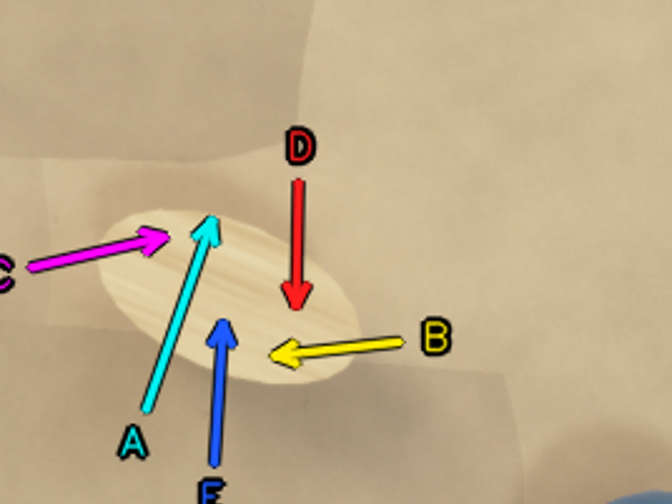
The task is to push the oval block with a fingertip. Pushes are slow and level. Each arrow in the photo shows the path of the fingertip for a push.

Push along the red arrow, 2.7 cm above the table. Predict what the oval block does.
It slides, and turns clockwise by about 40° (seen from above).

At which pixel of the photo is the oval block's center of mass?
[226, 296]

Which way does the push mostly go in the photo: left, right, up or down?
down
